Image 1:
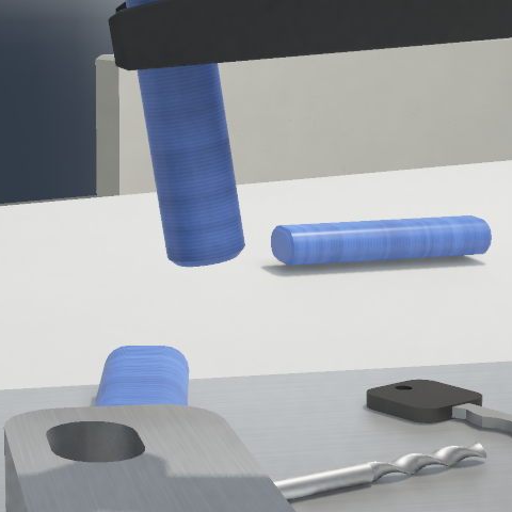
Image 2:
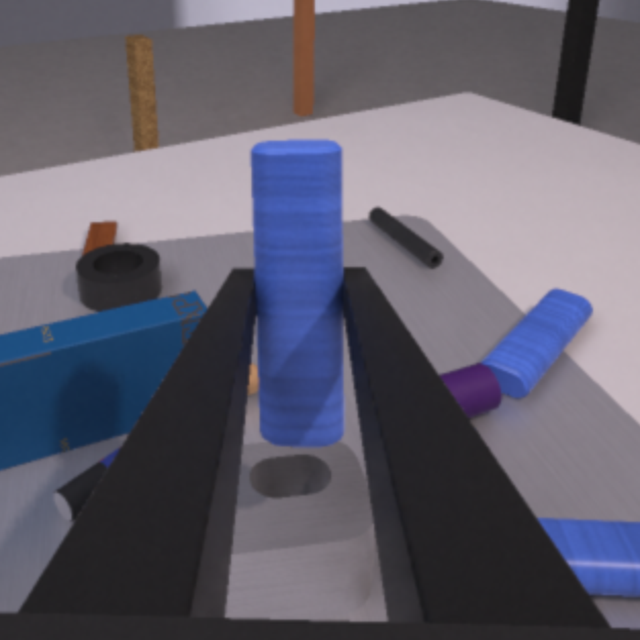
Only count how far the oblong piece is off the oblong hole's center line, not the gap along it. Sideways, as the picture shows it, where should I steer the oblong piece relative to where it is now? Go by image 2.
Further left

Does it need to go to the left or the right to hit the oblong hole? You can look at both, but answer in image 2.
left

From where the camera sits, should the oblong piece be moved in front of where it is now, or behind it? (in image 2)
behind

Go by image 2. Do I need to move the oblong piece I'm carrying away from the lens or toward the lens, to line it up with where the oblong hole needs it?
I need to move it away from the lens.

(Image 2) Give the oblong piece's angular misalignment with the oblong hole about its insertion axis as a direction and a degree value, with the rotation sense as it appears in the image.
clockwise 10.9 deg

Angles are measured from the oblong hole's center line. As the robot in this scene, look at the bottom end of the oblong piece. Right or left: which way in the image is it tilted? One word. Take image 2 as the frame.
right

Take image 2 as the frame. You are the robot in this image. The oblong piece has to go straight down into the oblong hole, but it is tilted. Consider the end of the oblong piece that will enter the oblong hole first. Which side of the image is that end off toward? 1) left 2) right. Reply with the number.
2

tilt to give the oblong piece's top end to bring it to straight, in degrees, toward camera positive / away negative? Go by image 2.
+8.9°
